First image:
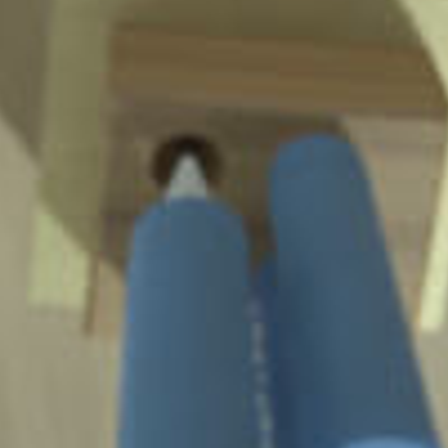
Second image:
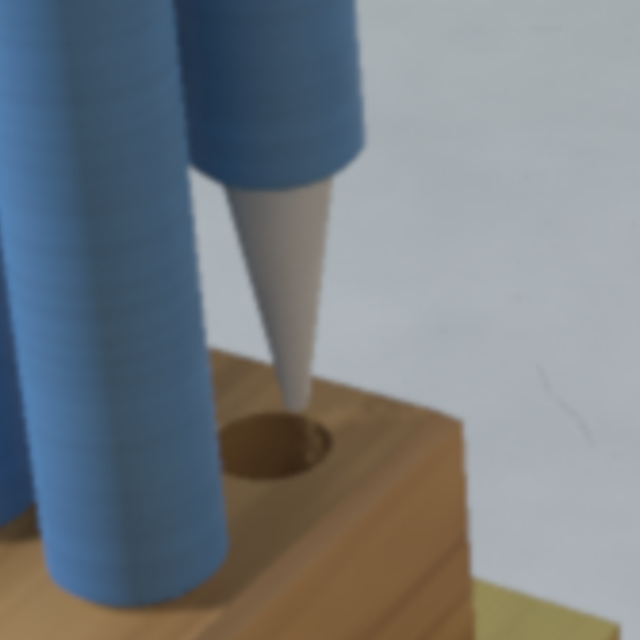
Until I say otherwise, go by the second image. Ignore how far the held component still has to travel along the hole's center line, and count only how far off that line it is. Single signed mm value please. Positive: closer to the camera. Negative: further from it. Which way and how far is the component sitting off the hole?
1.6
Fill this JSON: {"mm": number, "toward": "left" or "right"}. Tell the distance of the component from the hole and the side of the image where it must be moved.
{"mm": 2.7, "toward": "left"}
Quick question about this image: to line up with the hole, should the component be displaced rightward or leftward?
It should be displaced leftward.
